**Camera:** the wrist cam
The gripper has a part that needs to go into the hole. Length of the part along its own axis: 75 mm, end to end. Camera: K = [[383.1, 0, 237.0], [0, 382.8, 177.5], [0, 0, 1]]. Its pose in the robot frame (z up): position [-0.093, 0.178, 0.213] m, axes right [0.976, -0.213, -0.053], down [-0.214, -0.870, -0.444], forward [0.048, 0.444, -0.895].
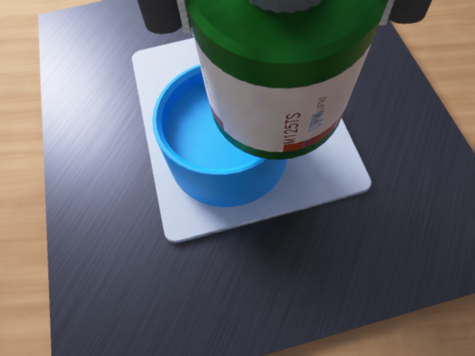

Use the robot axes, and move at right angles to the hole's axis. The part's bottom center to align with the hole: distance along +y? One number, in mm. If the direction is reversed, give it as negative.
+10.0

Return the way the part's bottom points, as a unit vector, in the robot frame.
[0.02, 0.10, -0.99]

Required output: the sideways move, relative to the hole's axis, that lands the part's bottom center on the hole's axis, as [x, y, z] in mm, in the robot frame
[-22.3, 10.0, 0.0]

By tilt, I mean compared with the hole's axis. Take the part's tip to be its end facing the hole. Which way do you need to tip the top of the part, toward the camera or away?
away

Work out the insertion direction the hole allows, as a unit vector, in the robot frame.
[0.00, 0.00, -1.00]

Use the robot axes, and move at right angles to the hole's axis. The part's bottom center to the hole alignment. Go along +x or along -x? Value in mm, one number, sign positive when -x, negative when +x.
+22.3

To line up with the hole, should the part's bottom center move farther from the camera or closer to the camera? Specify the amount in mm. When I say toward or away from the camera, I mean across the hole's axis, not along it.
5.7 mm farther

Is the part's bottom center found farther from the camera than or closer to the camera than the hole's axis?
closer

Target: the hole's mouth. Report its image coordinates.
[221, 112]

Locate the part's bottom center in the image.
[276, 101]

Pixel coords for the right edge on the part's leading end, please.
[337, 97]

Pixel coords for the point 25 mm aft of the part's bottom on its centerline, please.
[279, 63]

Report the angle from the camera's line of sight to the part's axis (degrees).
32

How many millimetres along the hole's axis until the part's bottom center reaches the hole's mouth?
13.4 mm

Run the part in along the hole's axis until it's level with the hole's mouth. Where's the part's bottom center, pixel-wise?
[275, 120]

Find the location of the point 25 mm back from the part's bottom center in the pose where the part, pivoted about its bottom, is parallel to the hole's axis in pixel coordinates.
[279, 57]

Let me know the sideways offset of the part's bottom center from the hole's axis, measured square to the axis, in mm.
24.5
